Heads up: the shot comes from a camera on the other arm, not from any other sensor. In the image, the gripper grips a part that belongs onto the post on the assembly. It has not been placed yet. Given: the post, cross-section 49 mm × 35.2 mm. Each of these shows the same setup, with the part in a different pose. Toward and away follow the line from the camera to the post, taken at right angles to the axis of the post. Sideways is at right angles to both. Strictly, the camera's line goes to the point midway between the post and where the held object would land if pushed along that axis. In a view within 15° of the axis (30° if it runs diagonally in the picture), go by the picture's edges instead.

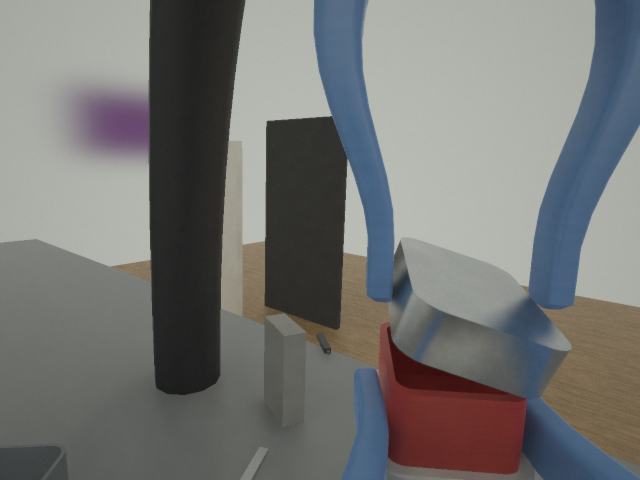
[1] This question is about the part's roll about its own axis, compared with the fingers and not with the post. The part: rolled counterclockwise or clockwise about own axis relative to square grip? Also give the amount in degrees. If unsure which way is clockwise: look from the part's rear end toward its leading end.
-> 1.3 degrees clockwise
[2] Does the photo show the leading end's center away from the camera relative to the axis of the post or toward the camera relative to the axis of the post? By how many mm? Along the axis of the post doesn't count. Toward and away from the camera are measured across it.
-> 1.5 mm away
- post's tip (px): (440, 353)
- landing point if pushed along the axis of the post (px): (448, 352)

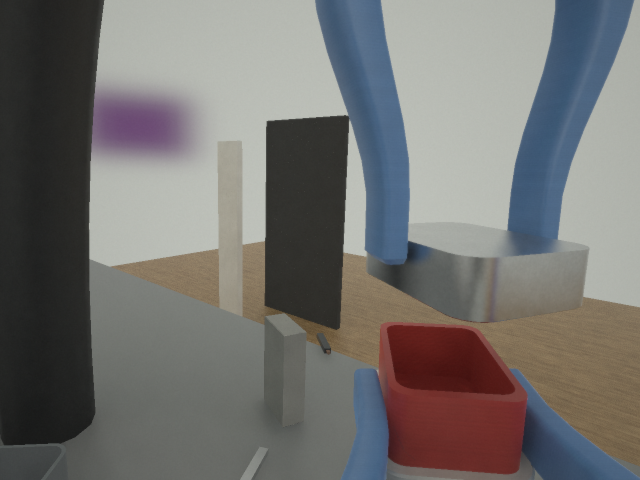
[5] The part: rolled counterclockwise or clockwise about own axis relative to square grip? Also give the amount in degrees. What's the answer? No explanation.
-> 4.7 degrees counterclockwise
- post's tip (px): (440, 353)
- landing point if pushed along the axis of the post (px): (453, 354)

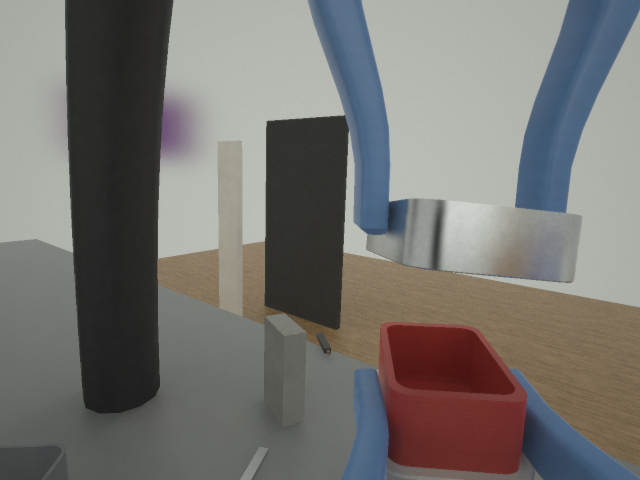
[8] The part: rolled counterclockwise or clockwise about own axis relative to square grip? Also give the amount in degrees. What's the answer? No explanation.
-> 0.3 degrees counterclockwise
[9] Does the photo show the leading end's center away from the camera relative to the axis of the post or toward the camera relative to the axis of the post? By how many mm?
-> 5.6 mm toward
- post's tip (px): (440, 353)
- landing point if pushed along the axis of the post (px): (443, 362)

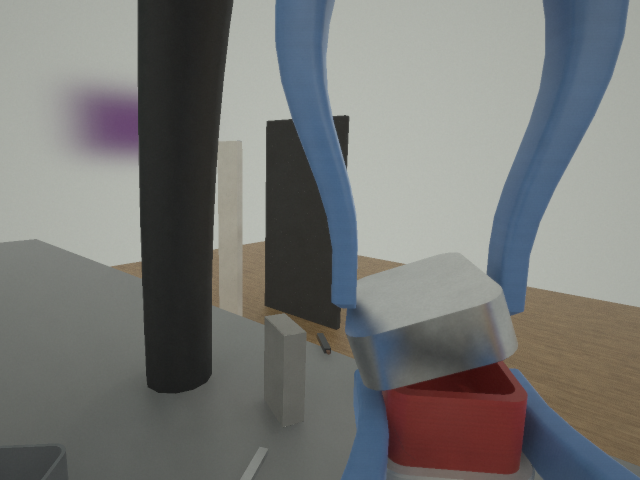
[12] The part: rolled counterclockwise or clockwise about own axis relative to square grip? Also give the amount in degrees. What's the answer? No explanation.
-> 0.0 degrees
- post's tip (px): (440, 353)
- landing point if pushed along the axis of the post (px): (423, 352)

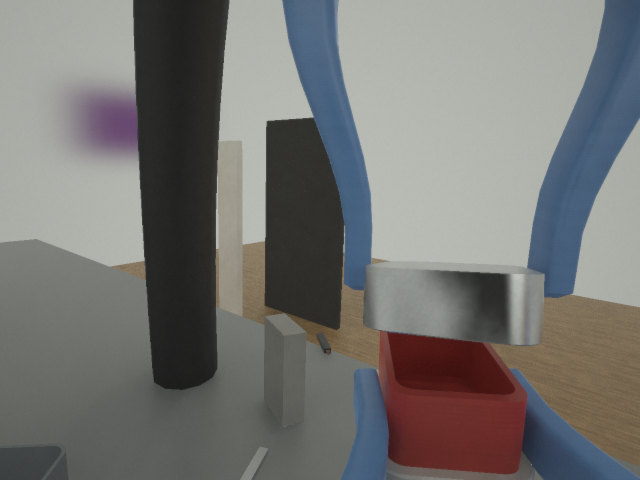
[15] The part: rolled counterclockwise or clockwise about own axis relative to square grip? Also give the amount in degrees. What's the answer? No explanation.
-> 15.5 degrees clockwise
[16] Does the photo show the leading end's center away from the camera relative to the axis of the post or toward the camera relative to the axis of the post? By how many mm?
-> 7.0 mm toward
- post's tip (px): (440, 353)
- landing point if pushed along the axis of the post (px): (446, 364)

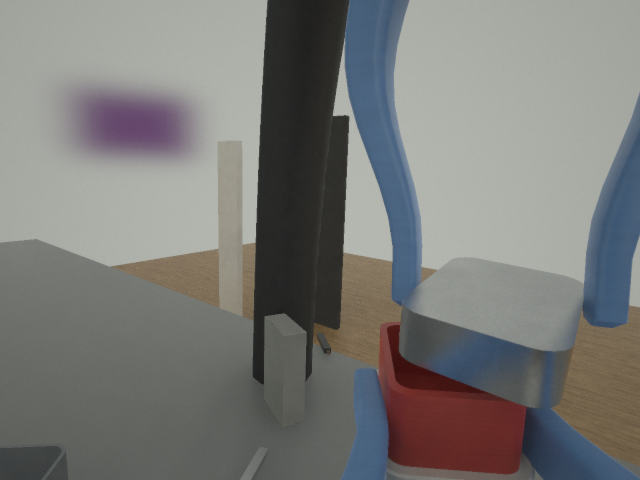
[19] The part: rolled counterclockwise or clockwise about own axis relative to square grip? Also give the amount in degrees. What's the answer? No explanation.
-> 14.4 degrees clockwise
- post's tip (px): (440, 353)
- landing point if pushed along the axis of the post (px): (489, 358)

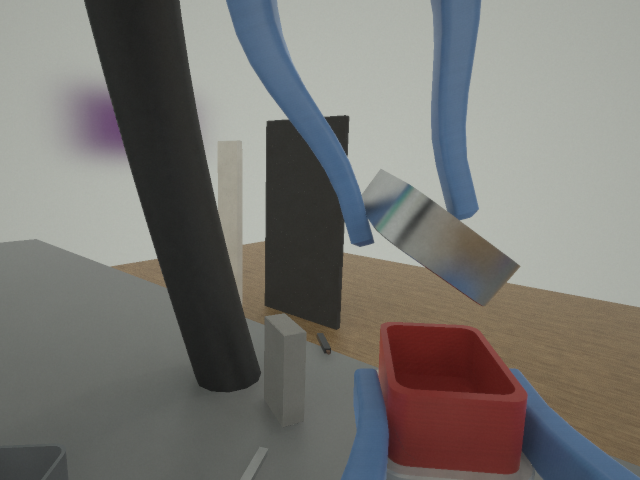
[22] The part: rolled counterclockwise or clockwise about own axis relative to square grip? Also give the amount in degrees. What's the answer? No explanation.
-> 8.4 degrees counterclockwise
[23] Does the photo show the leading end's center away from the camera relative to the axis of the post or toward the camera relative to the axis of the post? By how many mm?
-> 12.3 mm away
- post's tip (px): (440, 353)
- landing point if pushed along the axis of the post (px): (407, 333)
